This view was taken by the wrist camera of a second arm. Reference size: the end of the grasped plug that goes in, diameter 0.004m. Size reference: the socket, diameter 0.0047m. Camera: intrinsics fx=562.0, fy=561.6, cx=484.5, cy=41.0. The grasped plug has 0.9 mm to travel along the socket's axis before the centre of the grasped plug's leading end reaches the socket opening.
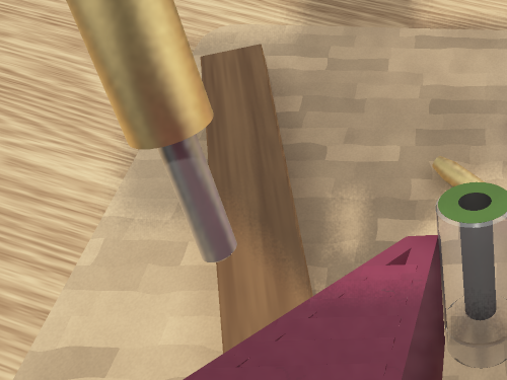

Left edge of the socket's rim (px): (458, 204)
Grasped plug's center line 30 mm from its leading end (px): (131, 24)
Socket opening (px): (474, 201)
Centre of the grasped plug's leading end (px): (221, 253)
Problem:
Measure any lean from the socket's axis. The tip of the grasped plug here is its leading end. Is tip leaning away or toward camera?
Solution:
away
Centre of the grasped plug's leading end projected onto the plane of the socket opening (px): (222, 260)
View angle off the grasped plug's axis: 54 degrees
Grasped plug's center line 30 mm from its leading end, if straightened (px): (172, 12)
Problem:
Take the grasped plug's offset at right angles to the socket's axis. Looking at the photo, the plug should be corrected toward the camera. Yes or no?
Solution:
No
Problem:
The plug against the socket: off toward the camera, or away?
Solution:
toward the camera
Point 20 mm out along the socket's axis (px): (467, 65)
